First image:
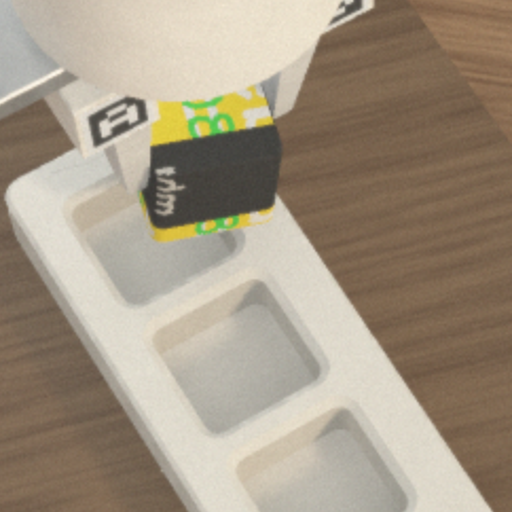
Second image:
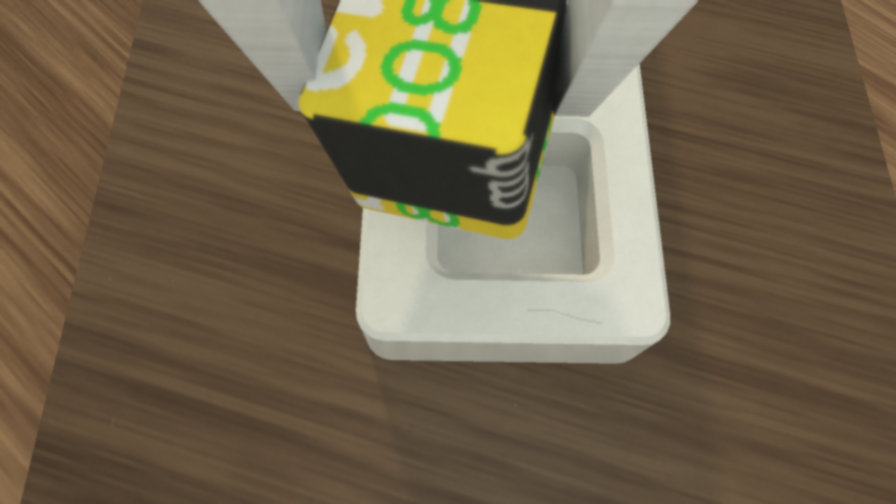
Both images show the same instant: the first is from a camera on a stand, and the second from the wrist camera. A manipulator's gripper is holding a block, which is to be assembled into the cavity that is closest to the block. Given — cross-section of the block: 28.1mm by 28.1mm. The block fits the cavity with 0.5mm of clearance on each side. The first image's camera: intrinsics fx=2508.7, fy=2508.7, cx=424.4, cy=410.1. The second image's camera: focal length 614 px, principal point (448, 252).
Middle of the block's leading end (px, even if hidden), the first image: (198, 181)
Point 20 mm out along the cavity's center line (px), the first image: (146, 183)

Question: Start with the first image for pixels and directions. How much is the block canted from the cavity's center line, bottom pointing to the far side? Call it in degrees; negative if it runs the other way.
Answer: -4

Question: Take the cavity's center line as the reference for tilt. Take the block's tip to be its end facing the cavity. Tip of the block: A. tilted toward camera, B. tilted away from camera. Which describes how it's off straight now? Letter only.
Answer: A
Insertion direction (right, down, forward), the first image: [-0.02, 0.39, 0.92]
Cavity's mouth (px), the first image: (153, 225)
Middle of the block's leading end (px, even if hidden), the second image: (457, 147)
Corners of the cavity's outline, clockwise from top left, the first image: (65, 206), (177, 147), (242, 244), (129, 305)

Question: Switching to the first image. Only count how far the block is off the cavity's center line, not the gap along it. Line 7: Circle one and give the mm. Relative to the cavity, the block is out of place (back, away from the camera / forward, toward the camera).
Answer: Back, away from the camera, 3 mm

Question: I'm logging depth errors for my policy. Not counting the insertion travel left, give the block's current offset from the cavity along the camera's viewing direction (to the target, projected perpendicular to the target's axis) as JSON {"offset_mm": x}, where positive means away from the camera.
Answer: {"offset_mm": 3}
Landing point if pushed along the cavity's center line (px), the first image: (201, 208)
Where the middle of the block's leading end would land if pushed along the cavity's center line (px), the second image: (455, 184)
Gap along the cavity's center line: 13 mm
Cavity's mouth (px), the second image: (518, 194)
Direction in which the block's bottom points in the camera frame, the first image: [-0.13, 0.46, 0.88]
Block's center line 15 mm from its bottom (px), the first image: (201, 143)

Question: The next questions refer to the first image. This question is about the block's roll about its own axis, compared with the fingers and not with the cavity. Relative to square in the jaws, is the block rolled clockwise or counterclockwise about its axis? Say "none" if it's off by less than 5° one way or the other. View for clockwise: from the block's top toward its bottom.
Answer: Clockwise

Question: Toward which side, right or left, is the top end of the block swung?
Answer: right
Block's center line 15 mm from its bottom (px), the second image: (446, 93)

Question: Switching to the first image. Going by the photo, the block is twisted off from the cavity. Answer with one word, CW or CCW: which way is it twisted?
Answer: CW

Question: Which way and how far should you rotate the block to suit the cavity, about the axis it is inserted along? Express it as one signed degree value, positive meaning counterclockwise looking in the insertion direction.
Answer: +15°
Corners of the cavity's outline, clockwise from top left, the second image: (439, 124), (592, 127), (604, 271), (436, 268)
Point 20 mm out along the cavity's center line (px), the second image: (534, 135)
